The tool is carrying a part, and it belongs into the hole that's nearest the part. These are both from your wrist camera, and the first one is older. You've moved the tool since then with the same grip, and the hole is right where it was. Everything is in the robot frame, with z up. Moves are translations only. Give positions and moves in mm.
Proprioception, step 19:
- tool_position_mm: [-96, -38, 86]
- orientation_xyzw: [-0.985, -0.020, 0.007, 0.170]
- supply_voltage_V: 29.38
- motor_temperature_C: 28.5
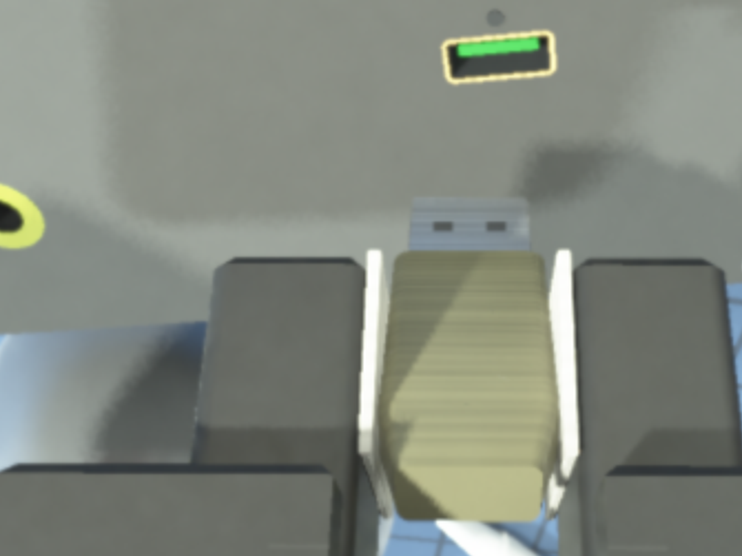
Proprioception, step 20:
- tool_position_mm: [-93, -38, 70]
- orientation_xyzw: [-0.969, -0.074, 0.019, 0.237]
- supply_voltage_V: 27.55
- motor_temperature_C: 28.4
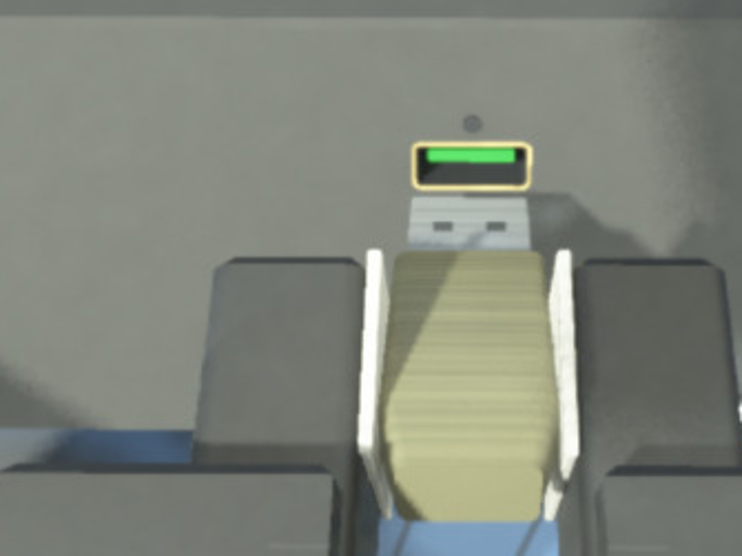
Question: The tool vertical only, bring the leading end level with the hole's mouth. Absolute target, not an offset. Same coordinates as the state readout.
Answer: [-93, -38, 60]
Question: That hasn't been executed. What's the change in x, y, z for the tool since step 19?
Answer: [3, 0, -16]
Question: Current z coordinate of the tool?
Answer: 70
